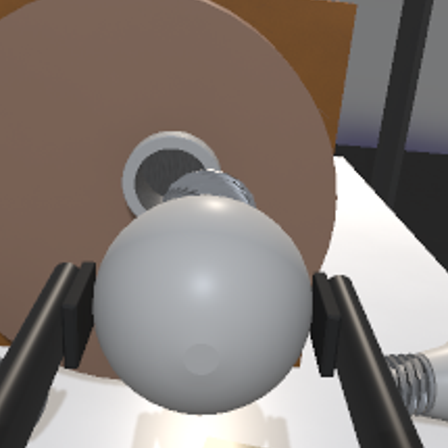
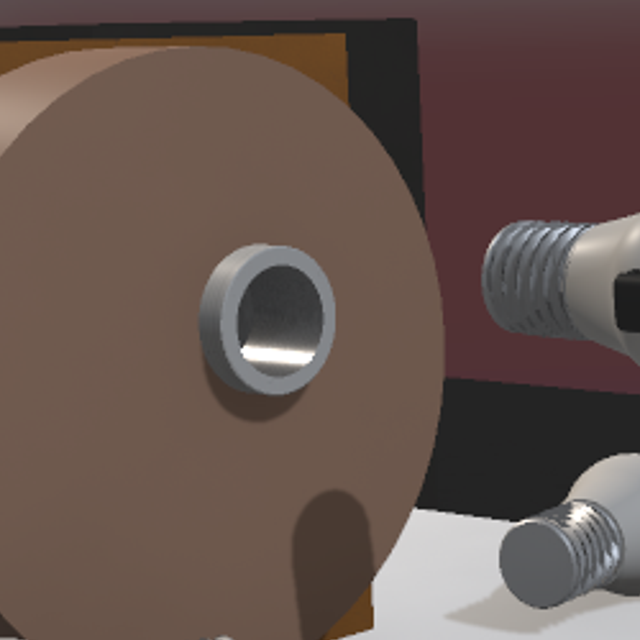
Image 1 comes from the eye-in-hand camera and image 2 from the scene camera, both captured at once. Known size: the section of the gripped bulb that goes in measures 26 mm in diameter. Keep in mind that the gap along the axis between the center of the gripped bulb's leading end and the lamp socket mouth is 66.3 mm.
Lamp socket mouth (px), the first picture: [172, 185]
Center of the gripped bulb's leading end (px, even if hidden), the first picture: [208, 215]
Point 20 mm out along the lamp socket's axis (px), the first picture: [168, 202]
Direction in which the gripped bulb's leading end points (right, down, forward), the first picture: [-0.06, -0.37, 0.93]
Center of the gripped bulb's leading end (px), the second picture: [518, 277]
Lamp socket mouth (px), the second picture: [280, 321]
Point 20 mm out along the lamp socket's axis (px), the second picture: [337, 326]
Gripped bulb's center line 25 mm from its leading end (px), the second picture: [602, 283]
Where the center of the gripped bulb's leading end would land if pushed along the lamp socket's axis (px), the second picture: [318, 263]
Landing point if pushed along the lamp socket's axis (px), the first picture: [211, 155]

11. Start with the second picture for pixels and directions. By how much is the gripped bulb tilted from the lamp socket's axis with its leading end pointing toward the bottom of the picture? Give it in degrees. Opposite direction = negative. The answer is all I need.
0

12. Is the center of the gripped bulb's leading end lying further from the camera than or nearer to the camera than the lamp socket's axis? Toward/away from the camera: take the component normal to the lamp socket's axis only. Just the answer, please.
Further

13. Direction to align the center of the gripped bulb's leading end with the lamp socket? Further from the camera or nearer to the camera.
Nearer
